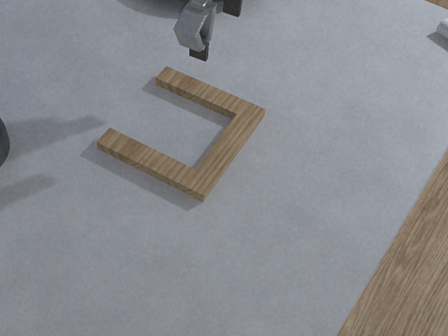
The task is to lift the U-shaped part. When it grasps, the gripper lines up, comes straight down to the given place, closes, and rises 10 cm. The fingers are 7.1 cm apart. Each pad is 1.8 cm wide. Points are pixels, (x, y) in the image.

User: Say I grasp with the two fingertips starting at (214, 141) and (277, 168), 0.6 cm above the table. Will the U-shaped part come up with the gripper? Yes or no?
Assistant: Yes
